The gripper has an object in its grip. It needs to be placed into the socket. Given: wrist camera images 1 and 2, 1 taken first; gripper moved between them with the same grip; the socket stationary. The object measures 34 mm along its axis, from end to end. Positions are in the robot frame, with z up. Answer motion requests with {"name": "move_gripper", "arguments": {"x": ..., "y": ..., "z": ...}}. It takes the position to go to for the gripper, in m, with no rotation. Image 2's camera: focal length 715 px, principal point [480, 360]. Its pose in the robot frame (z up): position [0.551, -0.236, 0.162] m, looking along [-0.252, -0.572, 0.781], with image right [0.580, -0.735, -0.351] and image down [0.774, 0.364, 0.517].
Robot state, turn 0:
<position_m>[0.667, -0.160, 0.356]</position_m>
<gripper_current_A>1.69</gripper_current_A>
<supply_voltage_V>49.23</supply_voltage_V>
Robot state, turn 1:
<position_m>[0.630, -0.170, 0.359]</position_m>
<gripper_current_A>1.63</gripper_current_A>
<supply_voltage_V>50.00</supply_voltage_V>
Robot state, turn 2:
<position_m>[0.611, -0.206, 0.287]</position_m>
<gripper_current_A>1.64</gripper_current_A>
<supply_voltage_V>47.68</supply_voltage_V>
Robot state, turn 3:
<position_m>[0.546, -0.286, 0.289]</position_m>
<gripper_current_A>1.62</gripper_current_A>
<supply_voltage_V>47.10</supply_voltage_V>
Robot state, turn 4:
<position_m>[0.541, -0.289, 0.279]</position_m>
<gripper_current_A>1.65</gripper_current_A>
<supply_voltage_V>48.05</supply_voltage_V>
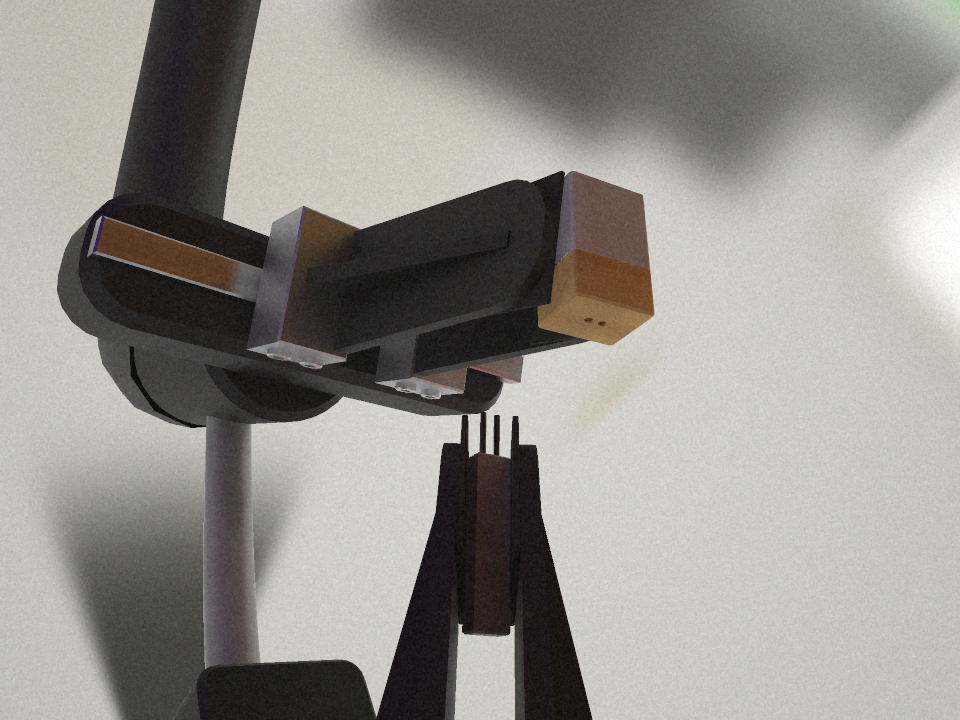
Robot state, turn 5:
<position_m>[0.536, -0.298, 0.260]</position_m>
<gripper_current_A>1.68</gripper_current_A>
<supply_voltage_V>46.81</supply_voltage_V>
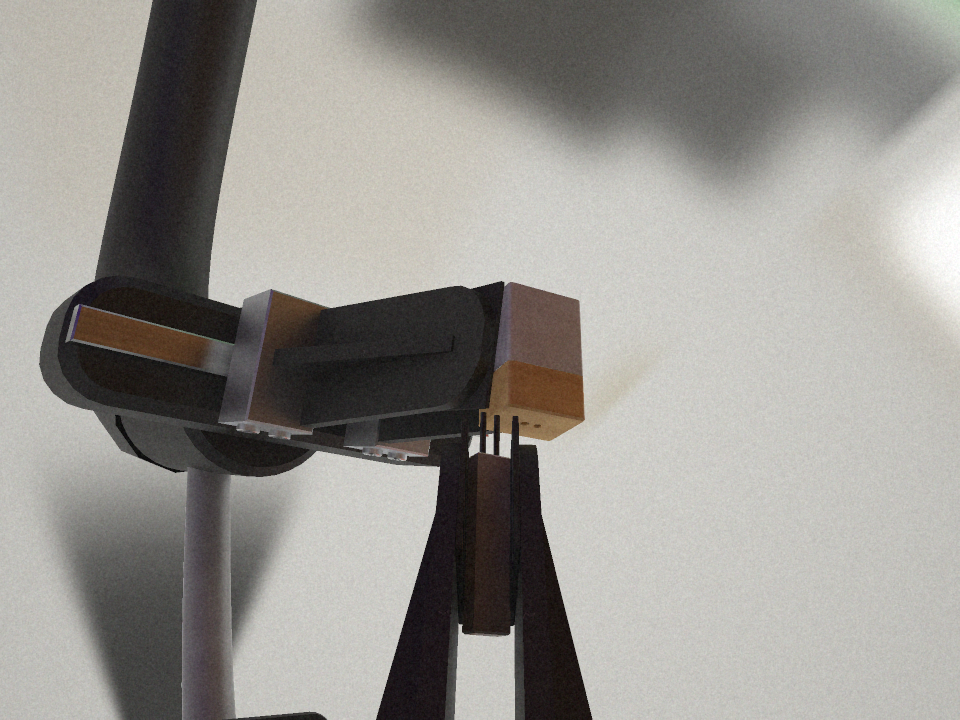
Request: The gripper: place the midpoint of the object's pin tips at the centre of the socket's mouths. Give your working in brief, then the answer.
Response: Now at [0.536, -0.298, 0.260]
Move by [0.004, -0.008, 0.004]
x: 0.536 + 0.004 = 0.540
y: -0.298 - 0.008 = -0.306
z: 0.260 + 0.004 = 0.264
So: {"name": "move_gripper", "arguments": {"x": 0.540, "y": -0.306, "z": 0.264}}
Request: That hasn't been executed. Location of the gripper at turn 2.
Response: [0.611, -0.206, 0.287]
